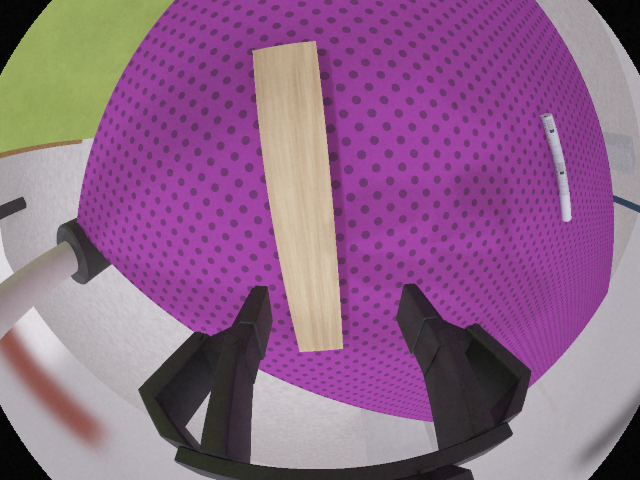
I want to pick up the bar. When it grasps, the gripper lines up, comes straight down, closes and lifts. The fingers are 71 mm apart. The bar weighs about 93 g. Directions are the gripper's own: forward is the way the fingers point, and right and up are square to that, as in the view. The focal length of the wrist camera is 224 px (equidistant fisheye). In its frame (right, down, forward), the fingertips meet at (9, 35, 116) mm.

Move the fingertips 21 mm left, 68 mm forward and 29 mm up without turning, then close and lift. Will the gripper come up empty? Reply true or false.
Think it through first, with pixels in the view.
Open fingertips: (257, 218) and (349, 217)
Their height above the table: 5 mm
Way in: clear.
The fingers overlap it by 8 mm from their tips.
Width at the pads: 46 mm
Once gripped, the pads press on it about 5° from head-on.
Weight: about 93 g
Center of mass: (303, 222), 3 mm horizontally from the middle of where it's gripped
The pads can hold that.
Answer: false
